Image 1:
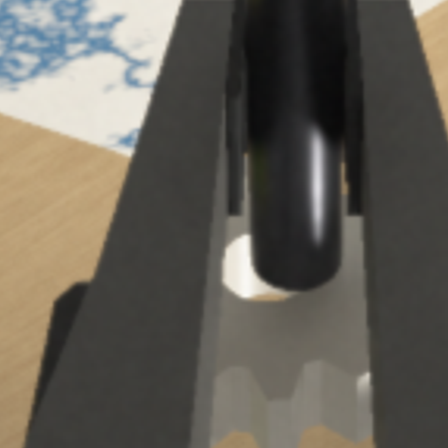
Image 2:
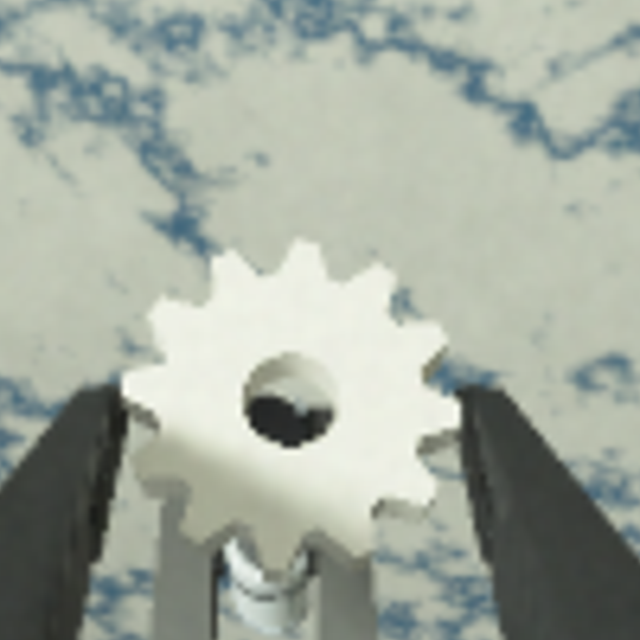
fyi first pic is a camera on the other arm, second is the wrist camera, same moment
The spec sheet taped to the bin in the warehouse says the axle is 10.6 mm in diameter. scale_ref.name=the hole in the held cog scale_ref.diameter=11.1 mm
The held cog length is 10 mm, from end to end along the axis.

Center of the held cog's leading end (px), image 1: [267, 265]
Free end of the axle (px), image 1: [296, 257]
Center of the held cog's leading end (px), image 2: [290, 423]
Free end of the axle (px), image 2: [262, 436]
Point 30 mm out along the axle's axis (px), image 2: [257, 360]
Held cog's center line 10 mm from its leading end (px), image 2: [290, 399]
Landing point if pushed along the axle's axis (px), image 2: [290, 428]
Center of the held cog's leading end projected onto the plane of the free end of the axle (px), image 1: [267, 250]
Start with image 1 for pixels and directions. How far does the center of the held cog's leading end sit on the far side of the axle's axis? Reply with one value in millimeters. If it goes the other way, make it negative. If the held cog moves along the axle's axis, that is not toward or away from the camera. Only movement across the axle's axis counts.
1.1
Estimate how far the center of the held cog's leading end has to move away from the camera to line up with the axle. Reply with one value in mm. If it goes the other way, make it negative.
-1.1
